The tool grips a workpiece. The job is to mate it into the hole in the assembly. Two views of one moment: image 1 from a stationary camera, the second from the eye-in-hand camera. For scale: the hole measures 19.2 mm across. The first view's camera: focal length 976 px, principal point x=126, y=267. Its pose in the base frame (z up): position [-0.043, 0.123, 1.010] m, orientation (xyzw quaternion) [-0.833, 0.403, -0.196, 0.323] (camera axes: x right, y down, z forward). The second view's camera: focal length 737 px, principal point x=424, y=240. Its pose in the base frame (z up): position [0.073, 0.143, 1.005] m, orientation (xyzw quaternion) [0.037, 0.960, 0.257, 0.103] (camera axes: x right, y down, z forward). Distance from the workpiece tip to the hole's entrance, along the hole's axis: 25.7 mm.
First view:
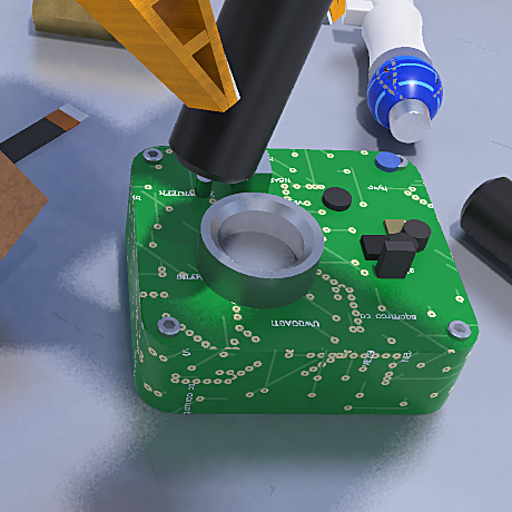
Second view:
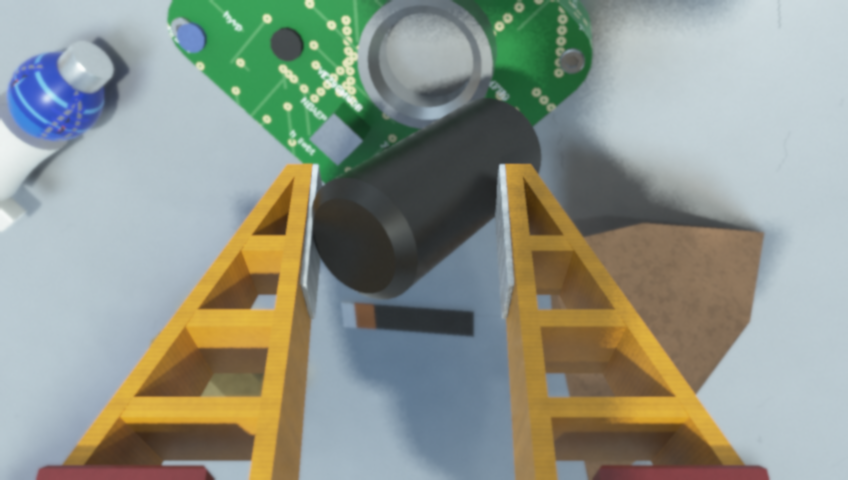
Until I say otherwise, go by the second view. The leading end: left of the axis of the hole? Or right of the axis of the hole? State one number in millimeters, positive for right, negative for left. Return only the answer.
18
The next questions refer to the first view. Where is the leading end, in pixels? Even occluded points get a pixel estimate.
x=207, y=165
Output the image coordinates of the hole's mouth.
x=262, y=233
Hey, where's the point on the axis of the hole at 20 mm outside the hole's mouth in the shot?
x=278, y=162
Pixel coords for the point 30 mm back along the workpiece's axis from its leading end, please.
x=270, y=19
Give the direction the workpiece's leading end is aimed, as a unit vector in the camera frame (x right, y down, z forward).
[-0.34, 0.83, 0.45]
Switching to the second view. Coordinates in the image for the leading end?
x=498, y=145
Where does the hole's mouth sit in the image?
x=423, y=64
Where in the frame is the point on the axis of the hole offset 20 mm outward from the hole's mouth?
x=403, y=99
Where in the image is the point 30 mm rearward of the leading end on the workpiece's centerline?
x=396, y=217
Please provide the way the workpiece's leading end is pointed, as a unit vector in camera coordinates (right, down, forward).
[0.55, -0.42, 0.72]
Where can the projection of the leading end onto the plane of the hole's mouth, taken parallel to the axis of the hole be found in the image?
x=510, y=94
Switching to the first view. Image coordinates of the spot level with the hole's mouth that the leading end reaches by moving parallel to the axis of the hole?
x=192, y=259
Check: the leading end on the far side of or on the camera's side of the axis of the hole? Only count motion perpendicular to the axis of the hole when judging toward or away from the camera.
Camera's side
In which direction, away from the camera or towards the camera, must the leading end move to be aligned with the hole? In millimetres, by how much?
Away, 12 mm
